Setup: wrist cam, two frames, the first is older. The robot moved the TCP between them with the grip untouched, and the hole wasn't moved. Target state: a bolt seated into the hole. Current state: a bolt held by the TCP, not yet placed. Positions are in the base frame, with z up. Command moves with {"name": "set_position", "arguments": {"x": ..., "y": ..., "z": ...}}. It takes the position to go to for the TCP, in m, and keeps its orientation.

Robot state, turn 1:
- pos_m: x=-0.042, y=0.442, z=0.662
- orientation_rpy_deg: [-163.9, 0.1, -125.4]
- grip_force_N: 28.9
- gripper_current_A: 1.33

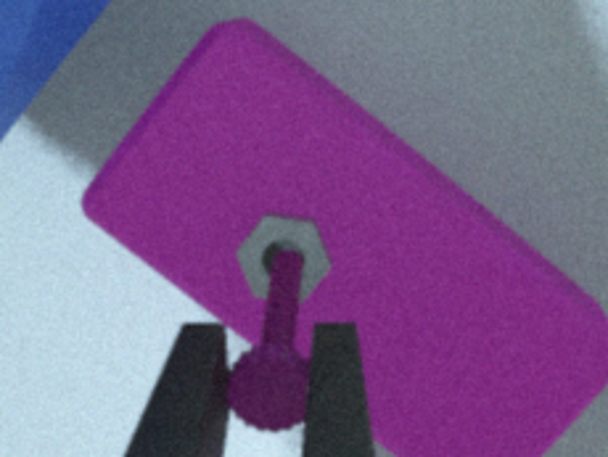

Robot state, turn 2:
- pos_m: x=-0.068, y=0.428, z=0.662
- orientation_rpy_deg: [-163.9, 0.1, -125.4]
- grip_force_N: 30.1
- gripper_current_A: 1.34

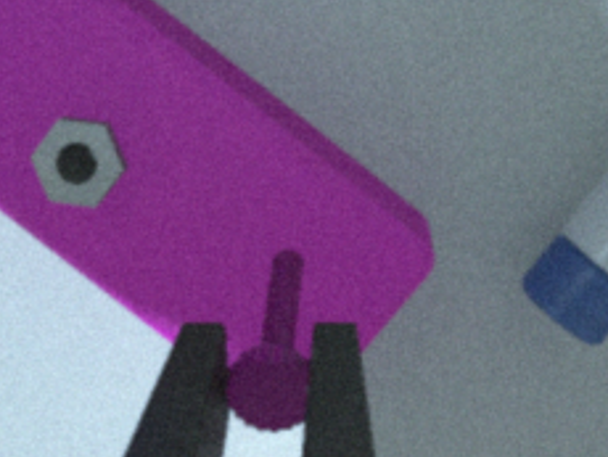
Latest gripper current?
1.34 A
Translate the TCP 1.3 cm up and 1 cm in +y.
{"name": "set_position", "arguments": {"x": -0.068, "y": 0.438, "z": 0.675}}
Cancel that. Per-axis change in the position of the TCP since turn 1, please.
x=-0.026, y=-0.014, z=0.000
